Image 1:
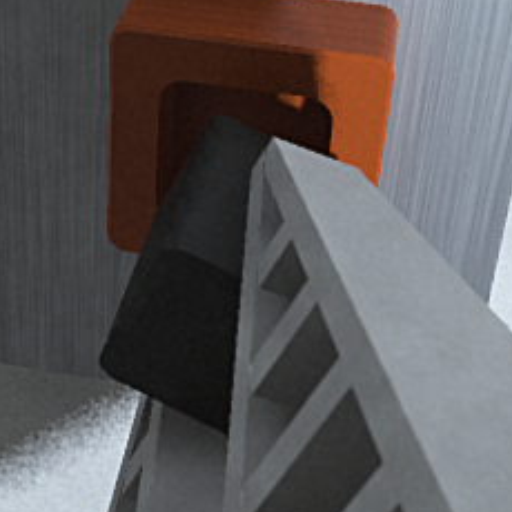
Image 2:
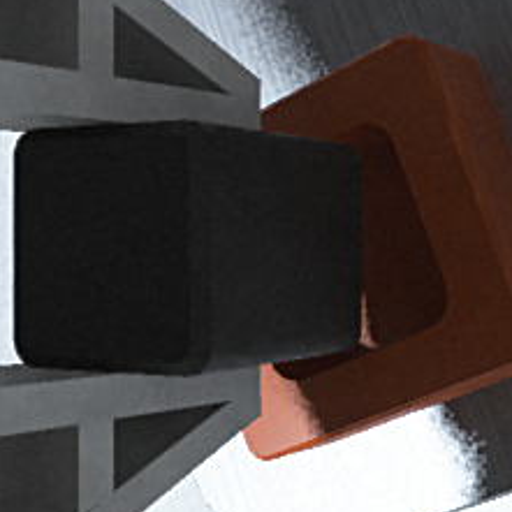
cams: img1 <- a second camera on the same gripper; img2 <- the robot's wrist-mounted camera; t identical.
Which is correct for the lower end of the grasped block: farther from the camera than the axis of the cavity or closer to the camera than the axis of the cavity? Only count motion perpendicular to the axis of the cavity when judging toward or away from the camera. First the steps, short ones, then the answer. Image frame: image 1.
Image 1: leading end at (254,200), cavity at (241,162)
Image 2: leading end at (277,247), cavity at (329,254)
Let g be the gap along the axis, d the offset away from image 1's camera, and s the offset to the right in image 1
s ≈ 2.0 mm
In image 1 it looks 3.0 mm out along the axis: 0.57 g + 0.82 d - 0.01 s = 3.0
In image 2 it looks -0.6 mm across the axis (down is positive): -0.97 d + 0.23 s = -0.6
Solving: g = 3.7 mm, d = 1.1 mm
So: farther
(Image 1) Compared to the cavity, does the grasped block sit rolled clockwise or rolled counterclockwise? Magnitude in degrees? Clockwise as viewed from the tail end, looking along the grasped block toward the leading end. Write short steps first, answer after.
Across its leading end, its midline runs from (191,168) to (318,232)
Matched to the cavity, that would run from (184,190) to (325,211)
So it's rolled about 22° clockwise
So: clockwise, 22°
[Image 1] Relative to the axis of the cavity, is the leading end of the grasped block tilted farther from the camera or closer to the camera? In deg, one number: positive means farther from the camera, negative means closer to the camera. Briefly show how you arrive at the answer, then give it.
Leading end at (254,200)
20 mm back along its center line: (213,353)
If it were straight, that would be at (217,356)
The difference has a component of 1.3 px closer to the camera
At about 9.91 px/mm, that's 1.3 / 9.91 = 0.1 mm
Its tail end leans asin(0.1 / 20) = 0° that way
So: 0
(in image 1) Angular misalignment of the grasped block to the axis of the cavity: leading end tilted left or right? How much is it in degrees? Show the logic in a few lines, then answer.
Leading end at (254,200)
20 mm back along its center line: (213,353)
If it were straight, that would be at (217,356)
The difference has a component of 4.6 px left
At about 13.33 px/mm, that's 4.6 / 13.33 = 0.3 mm
Its tail end leans asin(0.3 / 20) = 1° that way, so its leading end points right
So: right, 1°
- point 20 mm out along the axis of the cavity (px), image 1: (202,306)
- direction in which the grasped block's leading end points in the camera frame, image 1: [0.18, -0.46, 0.87]
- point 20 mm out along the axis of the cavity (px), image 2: (167,256)
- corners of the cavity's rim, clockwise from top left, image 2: (214,197), (382,112), (457,316), (279,389)
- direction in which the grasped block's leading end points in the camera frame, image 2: [0.47, 0.00, 0.88]
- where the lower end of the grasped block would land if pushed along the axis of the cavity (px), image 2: (303,247)
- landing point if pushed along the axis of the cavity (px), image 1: (260,177)
